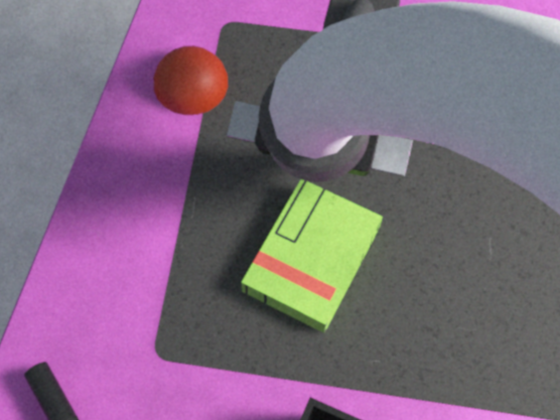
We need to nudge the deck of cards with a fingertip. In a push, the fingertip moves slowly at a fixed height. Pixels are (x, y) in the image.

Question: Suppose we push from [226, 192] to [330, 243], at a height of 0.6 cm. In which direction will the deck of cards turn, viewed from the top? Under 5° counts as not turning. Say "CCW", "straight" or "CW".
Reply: CW

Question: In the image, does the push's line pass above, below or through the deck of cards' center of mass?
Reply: Above it

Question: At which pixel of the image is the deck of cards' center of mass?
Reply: [312, 254]

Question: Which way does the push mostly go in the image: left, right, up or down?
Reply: right
